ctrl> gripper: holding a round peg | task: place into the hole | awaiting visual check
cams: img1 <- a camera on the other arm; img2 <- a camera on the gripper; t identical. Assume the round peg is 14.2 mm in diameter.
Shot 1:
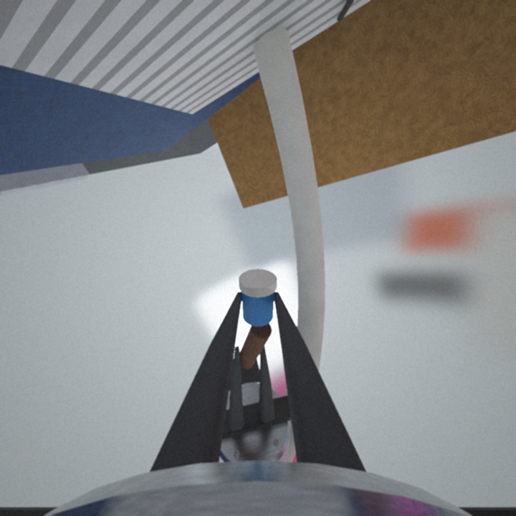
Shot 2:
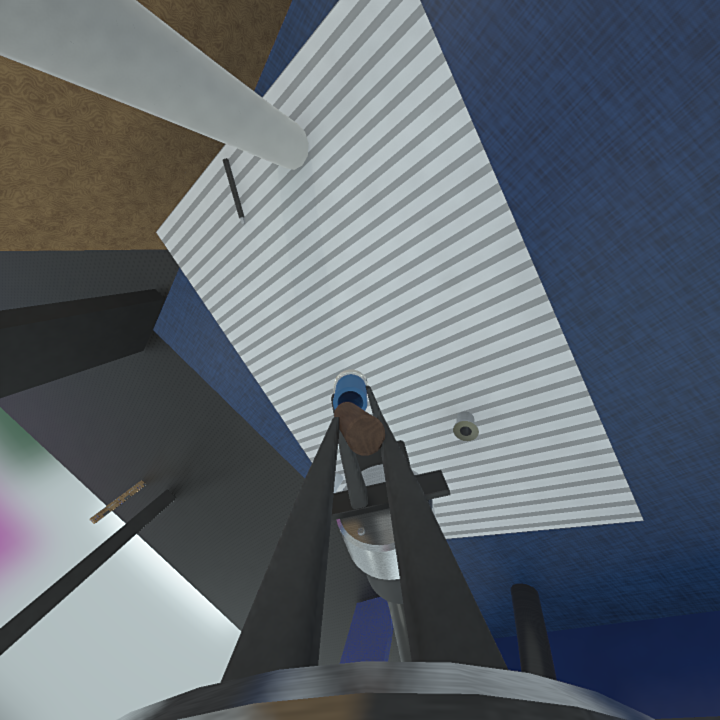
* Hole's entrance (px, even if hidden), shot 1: x=257, y=315
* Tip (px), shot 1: x=262, y=328
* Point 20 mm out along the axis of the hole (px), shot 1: x=257, y=338
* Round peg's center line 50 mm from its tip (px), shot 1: x=246, y=358
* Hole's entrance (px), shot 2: x=350, y=402
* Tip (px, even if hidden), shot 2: x=346, y=415
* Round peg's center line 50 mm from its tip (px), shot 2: x=364, y=433
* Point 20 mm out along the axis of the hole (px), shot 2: x=349, y=419
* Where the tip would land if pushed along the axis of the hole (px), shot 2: x=347, y=408
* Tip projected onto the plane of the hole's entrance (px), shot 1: x=262, y=318

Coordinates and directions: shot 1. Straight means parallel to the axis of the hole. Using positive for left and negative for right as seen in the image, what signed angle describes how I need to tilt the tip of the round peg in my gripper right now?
14°

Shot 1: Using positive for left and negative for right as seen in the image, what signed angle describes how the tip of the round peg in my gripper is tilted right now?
-14°

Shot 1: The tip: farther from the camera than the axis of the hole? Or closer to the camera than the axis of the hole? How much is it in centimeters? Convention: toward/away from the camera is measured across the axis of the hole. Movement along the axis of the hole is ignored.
Closer, 0.28 cm

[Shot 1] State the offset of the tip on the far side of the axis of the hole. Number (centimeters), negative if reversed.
-0.28

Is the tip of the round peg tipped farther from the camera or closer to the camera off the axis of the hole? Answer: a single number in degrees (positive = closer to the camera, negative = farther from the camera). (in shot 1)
16

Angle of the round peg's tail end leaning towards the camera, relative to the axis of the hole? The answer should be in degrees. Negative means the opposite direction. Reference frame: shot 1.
-16

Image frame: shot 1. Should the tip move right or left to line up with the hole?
Left

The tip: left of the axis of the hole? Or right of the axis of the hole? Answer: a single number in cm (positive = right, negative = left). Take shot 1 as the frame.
0.27

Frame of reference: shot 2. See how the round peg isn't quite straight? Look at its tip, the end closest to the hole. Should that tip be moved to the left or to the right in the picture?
Right
